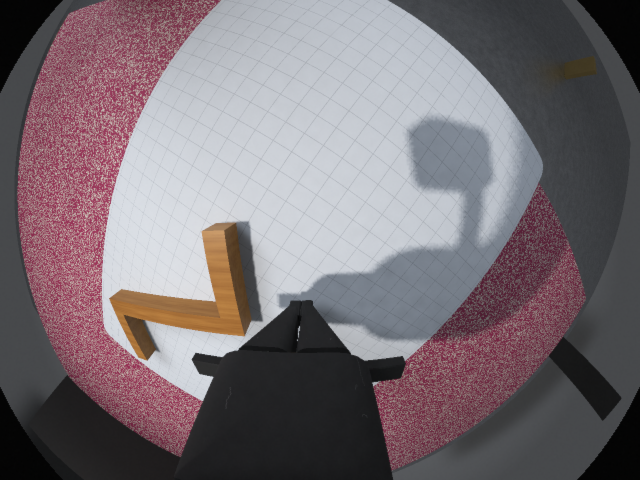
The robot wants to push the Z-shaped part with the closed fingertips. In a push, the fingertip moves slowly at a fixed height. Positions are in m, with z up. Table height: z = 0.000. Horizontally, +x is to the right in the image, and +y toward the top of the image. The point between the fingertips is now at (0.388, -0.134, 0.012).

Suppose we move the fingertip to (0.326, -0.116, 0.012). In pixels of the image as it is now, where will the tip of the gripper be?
(211, 279)

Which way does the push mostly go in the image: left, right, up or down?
left

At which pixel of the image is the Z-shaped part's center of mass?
(168, 310)

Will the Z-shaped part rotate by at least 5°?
Yes.
